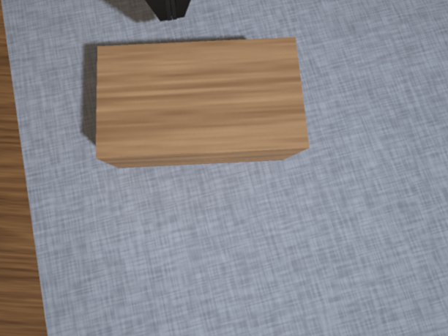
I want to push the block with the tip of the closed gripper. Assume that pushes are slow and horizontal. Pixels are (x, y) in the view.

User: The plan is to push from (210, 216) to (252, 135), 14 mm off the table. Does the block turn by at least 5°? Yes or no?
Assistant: Yes
